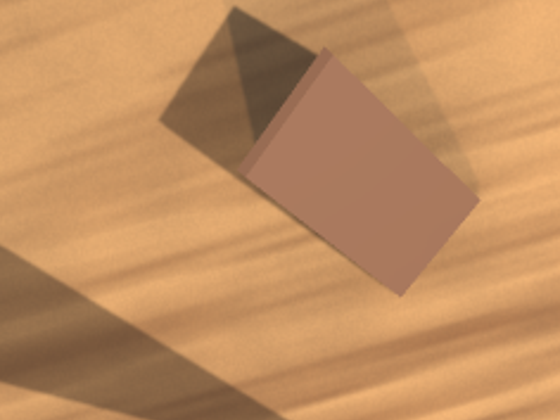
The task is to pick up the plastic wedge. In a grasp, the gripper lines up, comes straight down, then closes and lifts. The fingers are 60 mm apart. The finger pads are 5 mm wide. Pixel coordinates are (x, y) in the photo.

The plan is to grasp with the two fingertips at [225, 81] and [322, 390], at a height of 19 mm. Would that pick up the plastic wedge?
No.
